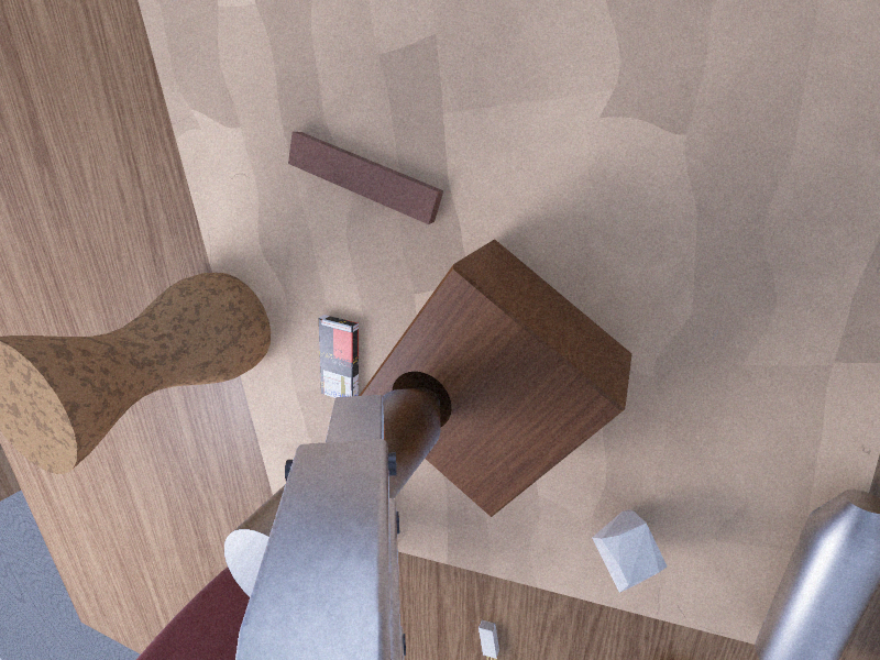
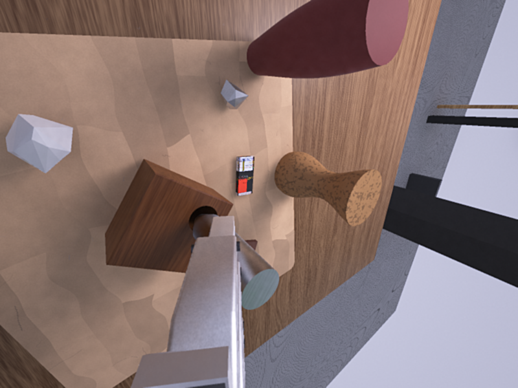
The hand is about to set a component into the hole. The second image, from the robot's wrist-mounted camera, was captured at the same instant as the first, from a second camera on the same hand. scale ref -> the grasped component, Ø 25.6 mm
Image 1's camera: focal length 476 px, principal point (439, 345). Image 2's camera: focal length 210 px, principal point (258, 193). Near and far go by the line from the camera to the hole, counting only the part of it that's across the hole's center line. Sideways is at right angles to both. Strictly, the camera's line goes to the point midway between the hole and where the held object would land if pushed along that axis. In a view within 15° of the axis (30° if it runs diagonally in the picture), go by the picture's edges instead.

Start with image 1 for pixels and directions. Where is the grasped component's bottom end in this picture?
(425, 402)

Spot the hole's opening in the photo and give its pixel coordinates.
(420, 401)

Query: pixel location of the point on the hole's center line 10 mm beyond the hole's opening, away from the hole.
(409, 414)

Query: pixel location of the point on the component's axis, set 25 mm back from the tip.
(395, 435)

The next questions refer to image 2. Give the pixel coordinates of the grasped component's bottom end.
(201, 220)

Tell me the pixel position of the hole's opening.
(203, 219)

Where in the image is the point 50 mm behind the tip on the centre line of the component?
(228, 252)

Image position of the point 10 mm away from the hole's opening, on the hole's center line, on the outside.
(208, 224)

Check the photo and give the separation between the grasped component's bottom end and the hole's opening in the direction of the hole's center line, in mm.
0.2 mm

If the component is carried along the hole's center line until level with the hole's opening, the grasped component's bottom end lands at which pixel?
(201, 220)

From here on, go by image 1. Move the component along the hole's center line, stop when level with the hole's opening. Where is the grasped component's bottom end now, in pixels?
(425, 401)

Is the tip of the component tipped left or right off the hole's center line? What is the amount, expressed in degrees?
right, 1°

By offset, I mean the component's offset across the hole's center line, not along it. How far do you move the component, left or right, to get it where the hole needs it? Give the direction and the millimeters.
1.6 mm left

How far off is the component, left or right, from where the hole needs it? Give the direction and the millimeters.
1.6 mm right

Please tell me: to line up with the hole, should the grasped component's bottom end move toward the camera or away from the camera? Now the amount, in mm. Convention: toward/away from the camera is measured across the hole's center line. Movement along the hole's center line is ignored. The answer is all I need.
away, 1.5 mm

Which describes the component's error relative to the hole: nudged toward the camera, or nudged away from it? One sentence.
It's nudged toward the camera.
